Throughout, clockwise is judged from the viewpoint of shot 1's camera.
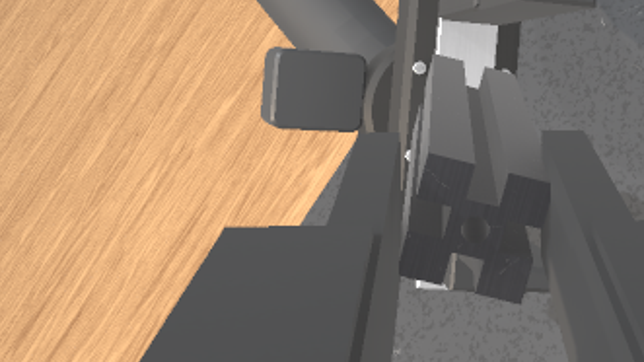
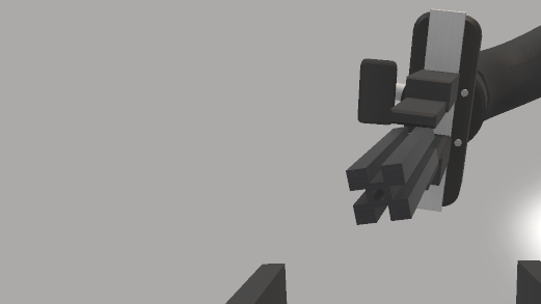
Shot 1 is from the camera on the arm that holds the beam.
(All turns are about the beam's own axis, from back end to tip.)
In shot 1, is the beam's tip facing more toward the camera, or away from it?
away

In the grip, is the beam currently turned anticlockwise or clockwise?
clockwise

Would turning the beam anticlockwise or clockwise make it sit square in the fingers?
anticlockwise

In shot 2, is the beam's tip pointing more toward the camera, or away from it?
toward
